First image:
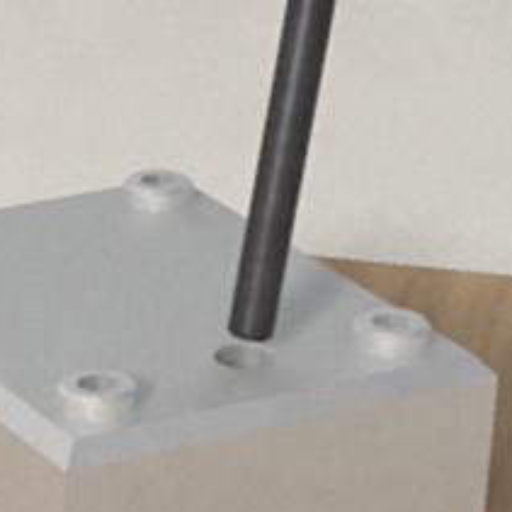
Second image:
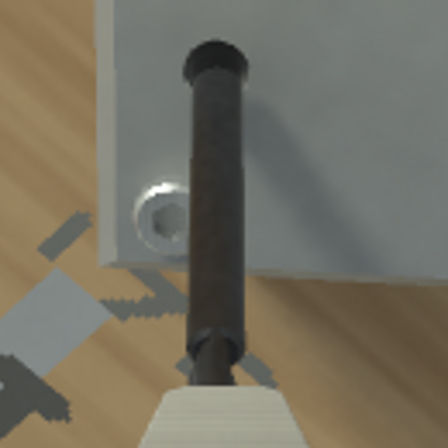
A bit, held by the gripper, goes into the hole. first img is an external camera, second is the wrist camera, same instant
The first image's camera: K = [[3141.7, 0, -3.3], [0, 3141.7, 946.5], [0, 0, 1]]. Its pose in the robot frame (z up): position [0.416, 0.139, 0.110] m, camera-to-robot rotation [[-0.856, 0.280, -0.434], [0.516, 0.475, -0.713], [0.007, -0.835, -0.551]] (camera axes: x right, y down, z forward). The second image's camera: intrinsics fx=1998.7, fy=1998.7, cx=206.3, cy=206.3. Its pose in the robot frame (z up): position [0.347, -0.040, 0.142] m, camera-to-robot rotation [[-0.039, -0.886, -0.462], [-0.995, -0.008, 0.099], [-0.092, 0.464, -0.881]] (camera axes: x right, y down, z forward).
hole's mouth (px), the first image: [245, 356]
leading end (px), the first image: [249, 336]
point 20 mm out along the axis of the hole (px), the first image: [260, 73]
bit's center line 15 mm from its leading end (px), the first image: [289, 119]
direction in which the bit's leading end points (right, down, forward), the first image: [-0.15, 0.91, 0.39]
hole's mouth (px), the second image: [216, 71]
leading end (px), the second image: [217, 85]
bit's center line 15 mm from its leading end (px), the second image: [216, 237]
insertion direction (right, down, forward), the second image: [0.09, -0.46, 0.88]
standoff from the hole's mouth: 1.3 mm
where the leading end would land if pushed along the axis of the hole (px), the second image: [219, 77]
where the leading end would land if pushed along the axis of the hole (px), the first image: [248, 354]
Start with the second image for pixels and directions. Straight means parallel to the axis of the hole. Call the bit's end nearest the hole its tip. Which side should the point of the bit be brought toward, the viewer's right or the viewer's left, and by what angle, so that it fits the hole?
The viewer's right, 7°
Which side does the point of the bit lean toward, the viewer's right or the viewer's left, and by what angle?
The viewer's left, 7°
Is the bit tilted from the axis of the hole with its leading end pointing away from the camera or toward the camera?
toward
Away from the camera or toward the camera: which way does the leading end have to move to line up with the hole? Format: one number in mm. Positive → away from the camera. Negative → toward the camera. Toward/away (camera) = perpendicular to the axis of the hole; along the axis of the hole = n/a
-0.3
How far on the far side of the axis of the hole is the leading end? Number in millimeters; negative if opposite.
0.3
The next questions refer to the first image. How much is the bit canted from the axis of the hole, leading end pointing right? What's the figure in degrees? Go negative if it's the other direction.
-7
